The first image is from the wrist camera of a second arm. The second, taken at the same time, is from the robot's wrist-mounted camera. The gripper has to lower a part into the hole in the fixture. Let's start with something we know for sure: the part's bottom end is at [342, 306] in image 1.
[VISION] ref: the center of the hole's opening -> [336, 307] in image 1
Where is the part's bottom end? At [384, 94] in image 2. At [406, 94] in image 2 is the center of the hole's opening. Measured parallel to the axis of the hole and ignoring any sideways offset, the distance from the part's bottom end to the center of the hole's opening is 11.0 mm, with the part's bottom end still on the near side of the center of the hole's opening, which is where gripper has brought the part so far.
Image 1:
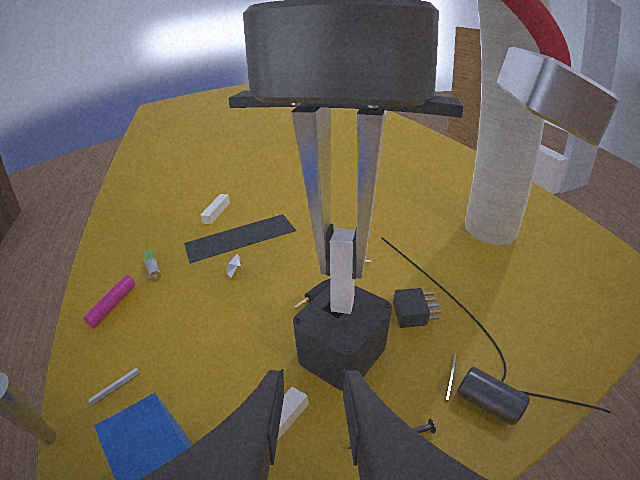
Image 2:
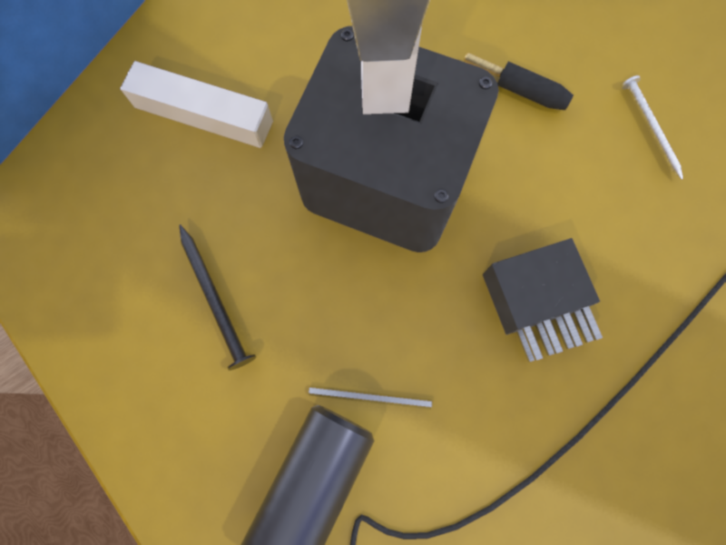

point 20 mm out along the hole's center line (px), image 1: [336, 288]
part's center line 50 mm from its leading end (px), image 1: [343, 250]
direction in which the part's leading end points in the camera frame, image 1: [0.03, 0.82, 0.57]
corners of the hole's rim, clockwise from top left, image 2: [394, 69], [435, 84], [419, 120], [378, 106]
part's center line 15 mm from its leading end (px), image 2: [386, 65]
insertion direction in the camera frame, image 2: [0.00, 0.24, 0.97]
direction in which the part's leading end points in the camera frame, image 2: [0.00, 0.24, 0.97]
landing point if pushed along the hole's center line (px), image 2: [383, 113]
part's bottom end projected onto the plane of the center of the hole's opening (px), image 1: [342, 316]

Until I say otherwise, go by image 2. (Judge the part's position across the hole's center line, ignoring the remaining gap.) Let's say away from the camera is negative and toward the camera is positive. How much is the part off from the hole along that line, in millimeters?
+7.7 mm

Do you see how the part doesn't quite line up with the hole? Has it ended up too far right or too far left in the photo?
It's ended up too far left.

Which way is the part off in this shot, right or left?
It's off to the left.

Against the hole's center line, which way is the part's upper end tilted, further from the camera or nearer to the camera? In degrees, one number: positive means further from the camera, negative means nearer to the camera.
0

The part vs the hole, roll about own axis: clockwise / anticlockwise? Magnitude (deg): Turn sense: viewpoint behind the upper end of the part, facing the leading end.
anticlockwise, 24°

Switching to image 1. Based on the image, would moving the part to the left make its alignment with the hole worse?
No

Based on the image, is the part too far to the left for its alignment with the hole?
No
